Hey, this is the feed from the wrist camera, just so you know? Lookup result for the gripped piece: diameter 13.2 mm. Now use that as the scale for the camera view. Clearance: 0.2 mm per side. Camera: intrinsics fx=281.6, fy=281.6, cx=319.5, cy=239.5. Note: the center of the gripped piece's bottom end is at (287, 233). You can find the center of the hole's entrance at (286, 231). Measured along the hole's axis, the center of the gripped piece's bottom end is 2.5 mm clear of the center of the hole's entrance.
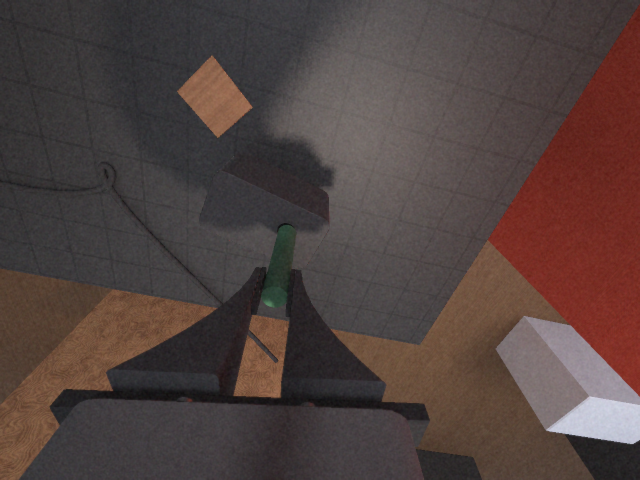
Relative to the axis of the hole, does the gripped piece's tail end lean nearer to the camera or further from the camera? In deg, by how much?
nearer, 3°

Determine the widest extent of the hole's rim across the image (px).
19 px

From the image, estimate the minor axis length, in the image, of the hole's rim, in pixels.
16 px

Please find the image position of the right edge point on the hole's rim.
(295, 233)

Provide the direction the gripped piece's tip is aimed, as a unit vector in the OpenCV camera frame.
[-0.01, -0.47, 0.88]

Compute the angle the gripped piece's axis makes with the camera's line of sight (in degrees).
27°

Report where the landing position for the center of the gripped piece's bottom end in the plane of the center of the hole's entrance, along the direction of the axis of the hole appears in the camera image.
(287, 231)
